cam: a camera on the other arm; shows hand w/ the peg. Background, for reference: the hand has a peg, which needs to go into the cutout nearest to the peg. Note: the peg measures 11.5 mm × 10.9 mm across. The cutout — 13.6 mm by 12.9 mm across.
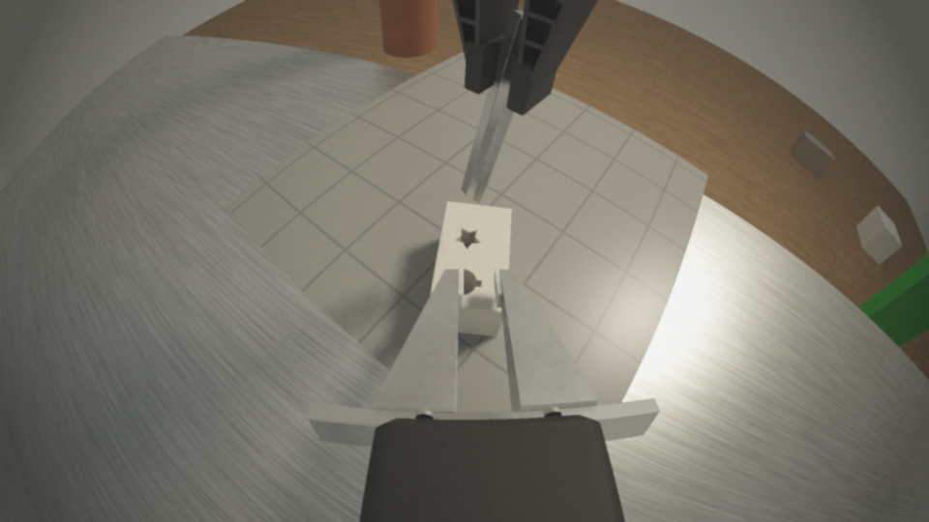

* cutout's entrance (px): (467, 237)
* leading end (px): (472, 194)
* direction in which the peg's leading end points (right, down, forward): [-0.17, 0.44, 0.88]
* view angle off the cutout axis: 35 deg
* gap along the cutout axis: 0.0289 m
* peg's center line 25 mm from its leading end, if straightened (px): (476, 155)
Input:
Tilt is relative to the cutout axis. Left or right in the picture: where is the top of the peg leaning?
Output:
Right
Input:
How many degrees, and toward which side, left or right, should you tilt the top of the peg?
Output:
8 degrees, left
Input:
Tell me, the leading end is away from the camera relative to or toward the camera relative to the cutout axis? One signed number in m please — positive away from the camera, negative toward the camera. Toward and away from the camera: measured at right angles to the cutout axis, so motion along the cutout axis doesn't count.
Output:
0.0047
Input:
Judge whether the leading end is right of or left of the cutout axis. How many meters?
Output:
0.0003 m right
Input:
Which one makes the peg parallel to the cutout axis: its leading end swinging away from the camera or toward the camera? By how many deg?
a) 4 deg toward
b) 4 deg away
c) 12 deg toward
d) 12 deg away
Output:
a
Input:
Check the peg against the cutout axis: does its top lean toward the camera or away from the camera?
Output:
toward
